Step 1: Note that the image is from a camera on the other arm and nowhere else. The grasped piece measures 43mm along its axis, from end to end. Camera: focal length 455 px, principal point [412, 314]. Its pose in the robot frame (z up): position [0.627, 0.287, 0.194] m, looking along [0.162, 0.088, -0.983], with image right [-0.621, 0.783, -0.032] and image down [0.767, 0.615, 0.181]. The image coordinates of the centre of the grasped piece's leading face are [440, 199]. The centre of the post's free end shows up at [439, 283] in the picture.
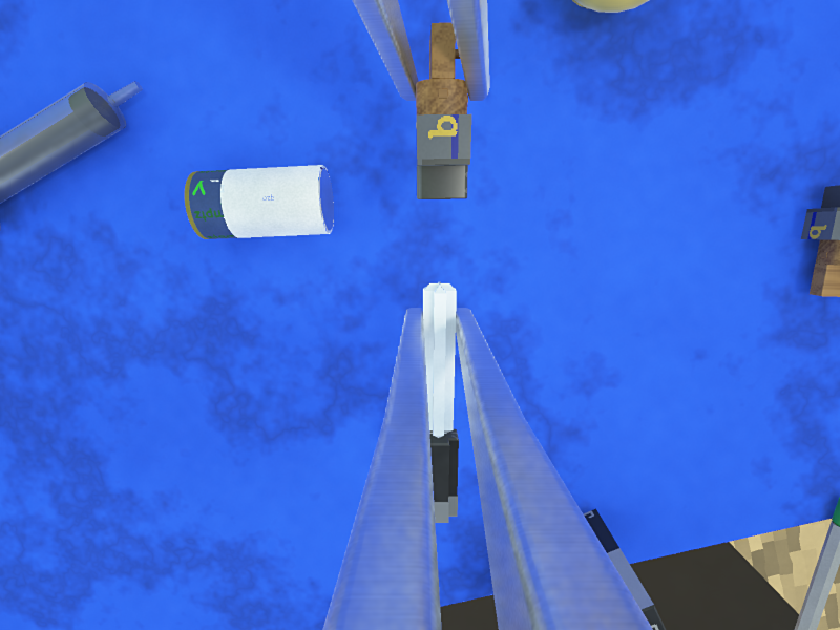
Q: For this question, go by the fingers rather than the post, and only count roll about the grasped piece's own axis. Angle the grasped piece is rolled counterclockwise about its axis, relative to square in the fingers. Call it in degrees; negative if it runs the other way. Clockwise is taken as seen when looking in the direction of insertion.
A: +20.5

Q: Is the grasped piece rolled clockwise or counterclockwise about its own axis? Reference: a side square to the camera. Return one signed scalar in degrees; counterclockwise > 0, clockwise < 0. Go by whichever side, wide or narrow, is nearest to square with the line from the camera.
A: +3.4

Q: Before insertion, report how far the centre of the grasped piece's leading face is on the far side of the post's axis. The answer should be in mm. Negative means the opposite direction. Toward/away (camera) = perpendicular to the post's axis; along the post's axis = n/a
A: 0

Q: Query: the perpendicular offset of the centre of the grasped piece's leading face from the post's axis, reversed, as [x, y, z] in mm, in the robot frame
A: [0.0, 0.0, -0.2]

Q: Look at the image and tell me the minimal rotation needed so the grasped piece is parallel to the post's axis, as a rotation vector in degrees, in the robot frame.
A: [0, 0, -1]

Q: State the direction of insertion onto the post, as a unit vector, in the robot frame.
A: [0.78, 0.62, -0.07]

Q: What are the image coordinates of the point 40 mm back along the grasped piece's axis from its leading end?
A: [441, 46]

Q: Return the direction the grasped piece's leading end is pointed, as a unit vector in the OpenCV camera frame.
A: [0.01, 0.97, 0.25]

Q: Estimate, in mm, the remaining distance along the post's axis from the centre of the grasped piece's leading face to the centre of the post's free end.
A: 25 mm

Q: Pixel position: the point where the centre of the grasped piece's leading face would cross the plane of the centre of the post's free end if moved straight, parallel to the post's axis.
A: [439, 283]
